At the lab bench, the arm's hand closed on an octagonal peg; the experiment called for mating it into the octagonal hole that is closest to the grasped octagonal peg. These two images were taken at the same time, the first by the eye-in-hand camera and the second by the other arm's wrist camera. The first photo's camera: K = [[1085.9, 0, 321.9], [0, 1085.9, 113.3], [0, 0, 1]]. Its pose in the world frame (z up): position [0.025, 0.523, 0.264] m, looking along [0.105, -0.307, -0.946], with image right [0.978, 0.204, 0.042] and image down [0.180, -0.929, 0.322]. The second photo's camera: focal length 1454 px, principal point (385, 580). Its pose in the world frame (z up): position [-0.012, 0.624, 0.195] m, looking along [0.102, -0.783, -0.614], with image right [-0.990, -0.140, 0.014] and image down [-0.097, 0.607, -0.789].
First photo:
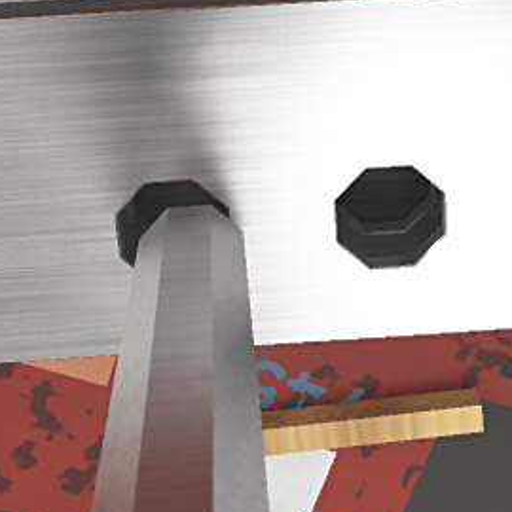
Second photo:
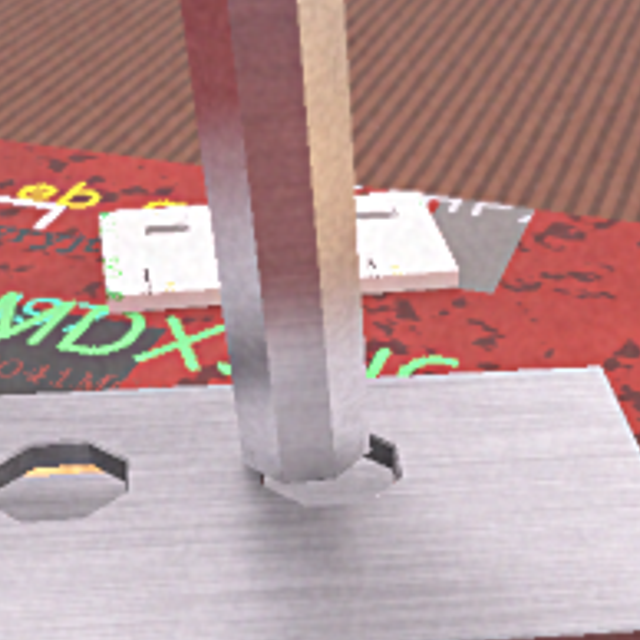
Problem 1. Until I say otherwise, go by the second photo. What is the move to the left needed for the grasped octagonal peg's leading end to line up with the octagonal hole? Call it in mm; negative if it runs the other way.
-4
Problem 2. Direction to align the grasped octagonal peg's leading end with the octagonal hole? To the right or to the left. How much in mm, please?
right, 4 mm
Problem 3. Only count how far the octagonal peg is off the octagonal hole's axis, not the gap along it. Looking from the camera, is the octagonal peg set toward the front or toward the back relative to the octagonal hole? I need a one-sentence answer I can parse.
It is set toward the back.
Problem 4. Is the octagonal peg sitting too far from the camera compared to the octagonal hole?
Yes
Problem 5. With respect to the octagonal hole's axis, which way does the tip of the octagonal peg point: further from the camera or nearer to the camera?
further
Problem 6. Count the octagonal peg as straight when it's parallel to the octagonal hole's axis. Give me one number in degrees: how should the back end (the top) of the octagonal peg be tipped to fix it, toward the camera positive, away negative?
-5.5°
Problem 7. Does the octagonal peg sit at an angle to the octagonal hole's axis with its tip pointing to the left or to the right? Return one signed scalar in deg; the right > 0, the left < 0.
3.3
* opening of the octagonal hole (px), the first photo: (174, 232)
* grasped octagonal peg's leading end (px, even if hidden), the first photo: (193, 254)
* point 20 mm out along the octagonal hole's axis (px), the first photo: (164, 278)
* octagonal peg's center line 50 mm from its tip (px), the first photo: (189, 366)
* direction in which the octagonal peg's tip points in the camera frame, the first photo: [-0.10, -0.23, 0.97]
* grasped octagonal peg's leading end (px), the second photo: (305, 443)
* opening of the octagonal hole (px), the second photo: (329, 464)
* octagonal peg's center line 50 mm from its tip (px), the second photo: (278, 162)
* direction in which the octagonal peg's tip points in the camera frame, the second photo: [0.04, 0.72, 0.69]
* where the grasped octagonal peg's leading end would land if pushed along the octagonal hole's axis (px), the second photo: (305, 450)
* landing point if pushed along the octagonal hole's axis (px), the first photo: (193, 251)
